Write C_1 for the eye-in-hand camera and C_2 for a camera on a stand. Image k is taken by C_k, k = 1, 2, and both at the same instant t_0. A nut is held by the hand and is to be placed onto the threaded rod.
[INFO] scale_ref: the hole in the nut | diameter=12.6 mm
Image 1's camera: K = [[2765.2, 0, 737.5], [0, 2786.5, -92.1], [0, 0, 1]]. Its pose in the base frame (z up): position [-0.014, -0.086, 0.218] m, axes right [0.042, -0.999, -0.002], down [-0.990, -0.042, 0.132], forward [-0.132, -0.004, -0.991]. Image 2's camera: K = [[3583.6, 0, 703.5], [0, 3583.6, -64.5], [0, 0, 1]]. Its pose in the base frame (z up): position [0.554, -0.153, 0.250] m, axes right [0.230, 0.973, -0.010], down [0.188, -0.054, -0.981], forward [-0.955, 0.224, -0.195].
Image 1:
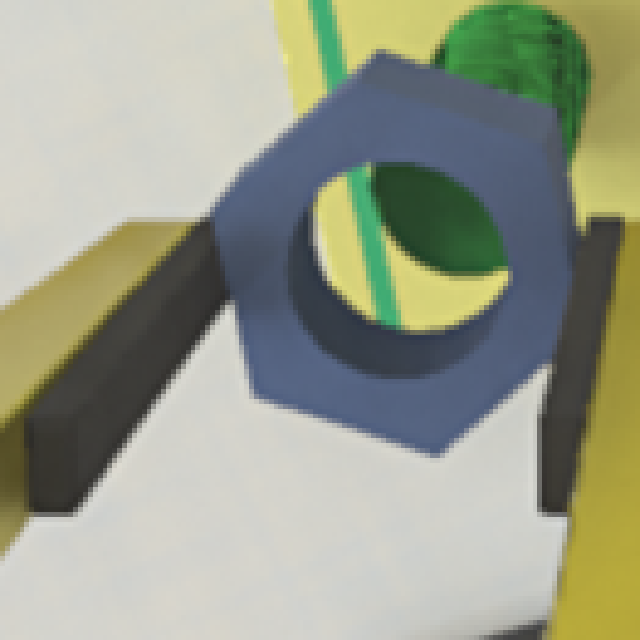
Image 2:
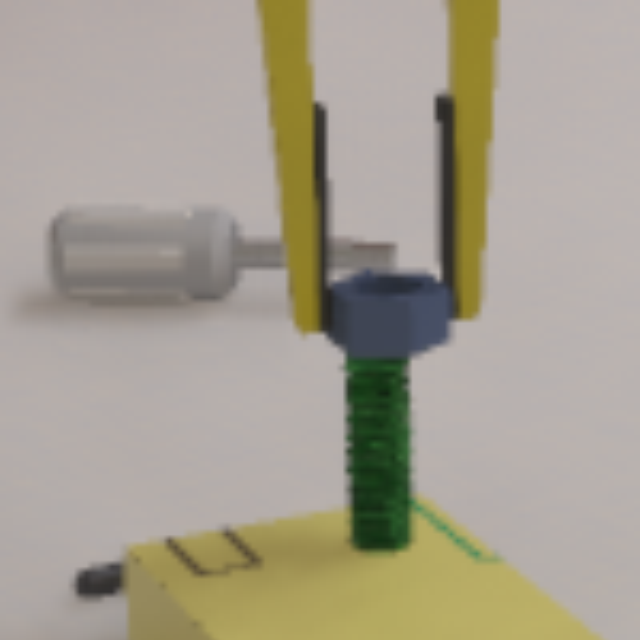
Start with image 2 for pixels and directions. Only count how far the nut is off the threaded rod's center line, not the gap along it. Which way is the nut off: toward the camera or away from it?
Away from the camera, 2.3 mm.
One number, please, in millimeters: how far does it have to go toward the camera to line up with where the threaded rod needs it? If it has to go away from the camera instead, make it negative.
+2.3 mm
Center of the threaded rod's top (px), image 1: (465, 187)
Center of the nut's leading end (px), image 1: (418, 227)
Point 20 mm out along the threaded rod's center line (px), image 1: (428, 273)
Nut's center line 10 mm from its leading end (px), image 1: (397, 270)
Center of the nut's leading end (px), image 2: (388, 341)
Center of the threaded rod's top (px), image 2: (376, 358)
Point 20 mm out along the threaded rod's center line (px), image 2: (373, 249)
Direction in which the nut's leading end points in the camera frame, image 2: [0.01, 0.98, 0.20]
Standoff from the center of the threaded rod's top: 2.3 mm
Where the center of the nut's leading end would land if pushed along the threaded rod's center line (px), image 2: (389, 353)
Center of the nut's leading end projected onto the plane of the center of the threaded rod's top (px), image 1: (422, 217)
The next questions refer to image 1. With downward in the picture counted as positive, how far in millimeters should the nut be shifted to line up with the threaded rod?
-1.9 mm
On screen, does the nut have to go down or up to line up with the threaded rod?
Up
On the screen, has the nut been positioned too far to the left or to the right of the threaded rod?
It has been positioned too far to the left.
